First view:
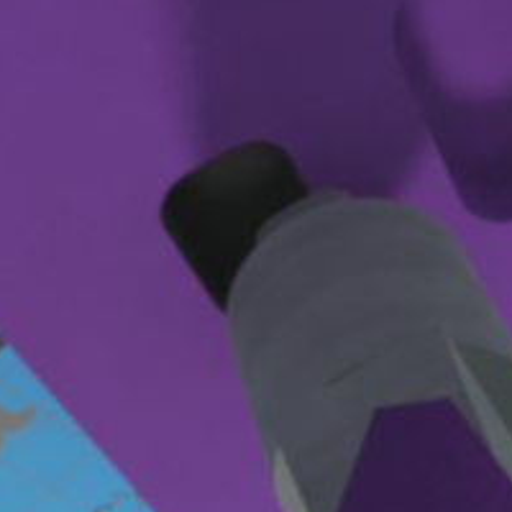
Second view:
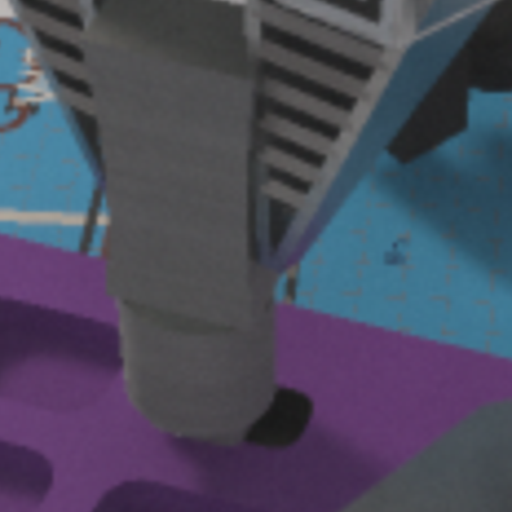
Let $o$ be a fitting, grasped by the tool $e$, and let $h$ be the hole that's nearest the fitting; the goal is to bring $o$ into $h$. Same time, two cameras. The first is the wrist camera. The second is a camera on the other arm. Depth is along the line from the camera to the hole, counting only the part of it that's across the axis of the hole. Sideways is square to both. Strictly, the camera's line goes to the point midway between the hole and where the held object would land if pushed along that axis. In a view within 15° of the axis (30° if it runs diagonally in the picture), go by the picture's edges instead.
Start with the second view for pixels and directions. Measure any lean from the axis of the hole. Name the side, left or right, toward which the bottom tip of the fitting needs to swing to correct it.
right
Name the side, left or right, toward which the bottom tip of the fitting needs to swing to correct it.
right
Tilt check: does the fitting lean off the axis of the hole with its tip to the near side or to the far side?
Near side
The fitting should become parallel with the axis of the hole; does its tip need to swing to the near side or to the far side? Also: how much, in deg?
2 degrees to the far side
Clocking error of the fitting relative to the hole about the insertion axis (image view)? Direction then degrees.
CCW 4 deg
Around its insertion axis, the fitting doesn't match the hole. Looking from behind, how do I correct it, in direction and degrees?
Clockwise by 4°
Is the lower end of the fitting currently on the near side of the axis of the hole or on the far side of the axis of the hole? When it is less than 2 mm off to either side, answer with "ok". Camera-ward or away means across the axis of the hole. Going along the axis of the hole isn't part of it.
ok
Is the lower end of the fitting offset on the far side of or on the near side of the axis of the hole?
Near side
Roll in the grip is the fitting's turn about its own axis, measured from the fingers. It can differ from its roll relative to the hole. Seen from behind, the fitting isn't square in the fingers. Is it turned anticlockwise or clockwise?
anticlockwise
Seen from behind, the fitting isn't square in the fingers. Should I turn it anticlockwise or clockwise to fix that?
clockwise
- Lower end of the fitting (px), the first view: (330, 260)
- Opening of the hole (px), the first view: (251, 233)
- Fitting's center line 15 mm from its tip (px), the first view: (371, 358)
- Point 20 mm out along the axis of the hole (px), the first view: (322, 370)
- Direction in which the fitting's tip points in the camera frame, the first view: [-0.21, -0.62, 0.75]
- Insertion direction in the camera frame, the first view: [-0.31, -0.63, 0.71]
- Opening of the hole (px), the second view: (251, 410)
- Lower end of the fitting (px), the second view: (202, 417)
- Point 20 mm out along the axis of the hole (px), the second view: (238, 320)
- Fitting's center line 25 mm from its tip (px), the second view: (197, 296)
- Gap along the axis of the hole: 1.4 mm
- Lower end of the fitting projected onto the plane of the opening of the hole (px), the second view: (203, 423)
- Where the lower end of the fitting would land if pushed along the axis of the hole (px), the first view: (325, 252)
